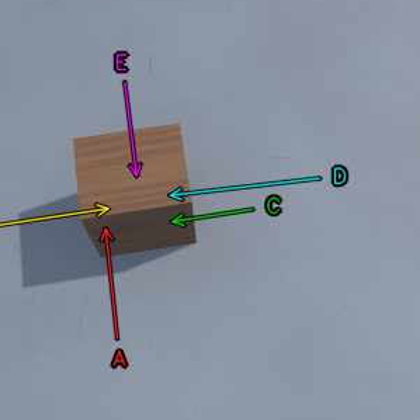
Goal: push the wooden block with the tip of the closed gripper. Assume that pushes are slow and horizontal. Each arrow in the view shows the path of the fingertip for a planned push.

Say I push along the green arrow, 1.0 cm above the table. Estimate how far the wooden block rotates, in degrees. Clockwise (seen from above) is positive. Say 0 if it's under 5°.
39
